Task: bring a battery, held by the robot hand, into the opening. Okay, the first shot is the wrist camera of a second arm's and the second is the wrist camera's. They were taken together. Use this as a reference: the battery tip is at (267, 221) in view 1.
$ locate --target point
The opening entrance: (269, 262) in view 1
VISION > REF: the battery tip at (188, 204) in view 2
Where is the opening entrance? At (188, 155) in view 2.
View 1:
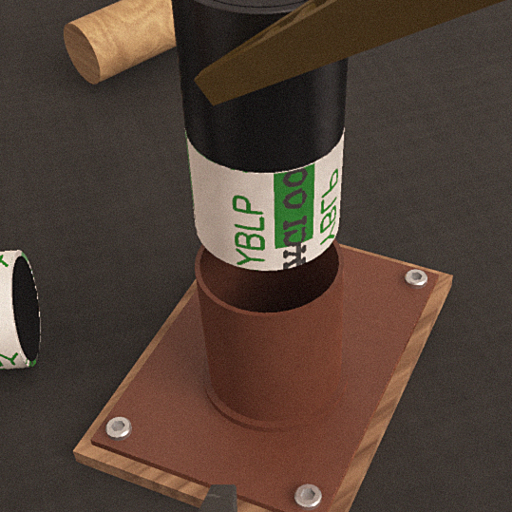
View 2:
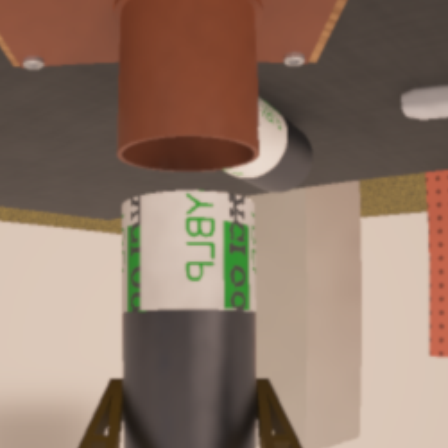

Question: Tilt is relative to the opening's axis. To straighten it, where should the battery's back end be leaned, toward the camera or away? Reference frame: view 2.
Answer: It should be leaned away from the camera.
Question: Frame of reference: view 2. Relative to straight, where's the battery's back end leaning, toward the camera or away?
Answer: It's leaning toward the camera.
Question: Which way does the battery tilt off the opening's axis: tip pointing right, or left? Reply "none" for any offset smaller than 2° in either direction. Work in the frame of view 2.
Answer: none
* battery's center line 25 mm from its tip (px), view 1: (265, 130)
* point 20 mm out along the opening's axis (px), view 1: (265, 196)
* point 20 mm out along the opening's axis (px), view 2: (188, 232)
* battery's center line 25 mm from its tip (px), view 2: (188, 304)
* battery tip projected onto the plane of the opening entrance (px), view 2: (188, 155)
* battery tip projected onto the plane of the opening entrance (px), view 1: (269, 261)
